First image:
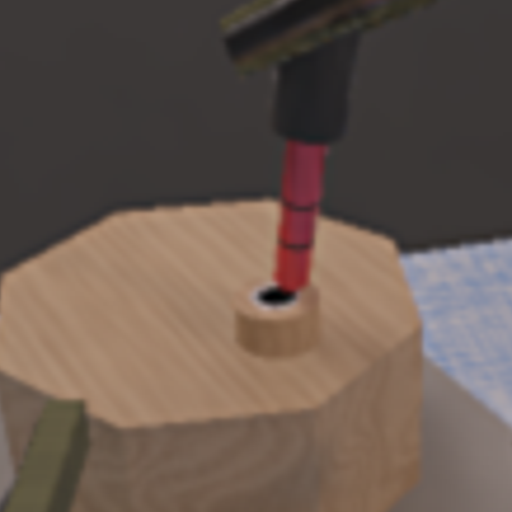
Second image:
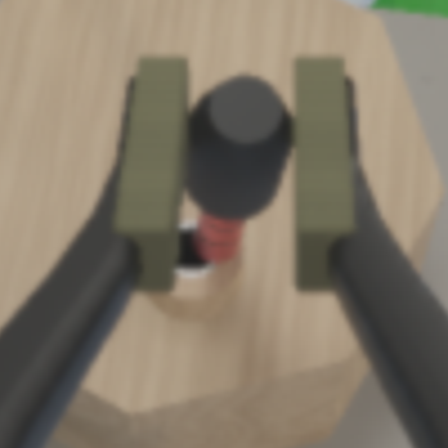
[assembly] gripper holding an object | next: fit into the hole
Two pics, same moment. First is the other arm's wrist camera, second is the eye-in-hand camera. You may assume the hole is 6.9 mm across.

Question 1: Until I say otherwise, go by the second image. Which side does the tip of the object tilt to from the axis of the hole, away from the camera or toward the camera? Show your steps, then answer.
If it were straight, the object would be seen about 25° from end-on
It's seen about 16° from end-on
Its tail end leans 25 - 16 = 9° toward the camera, so its tip points away from the camera
Answer: away
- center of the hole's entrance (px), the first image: (276, 296)
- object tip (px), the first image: (290, 283)
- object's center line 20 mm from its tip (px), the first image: (302, 181)
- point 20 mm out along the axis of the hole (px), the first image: (270, 188)
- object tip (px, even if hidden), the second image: (217, 243)
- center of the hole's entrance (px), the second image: (191, 249)
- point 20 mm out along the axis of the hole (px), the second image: (191, 183)
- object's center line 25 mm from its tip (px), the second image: (229, 186)
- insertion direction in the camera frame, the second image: [-0.04, 0.49, 0.87]
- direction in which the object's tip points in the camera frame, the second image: [-0.09, 0.34, 0.94]
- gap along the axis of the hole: 0.9 mm
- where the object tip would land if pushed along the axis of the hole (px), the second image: (217, 245)
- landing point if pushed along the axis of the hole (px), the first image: (291, 288)
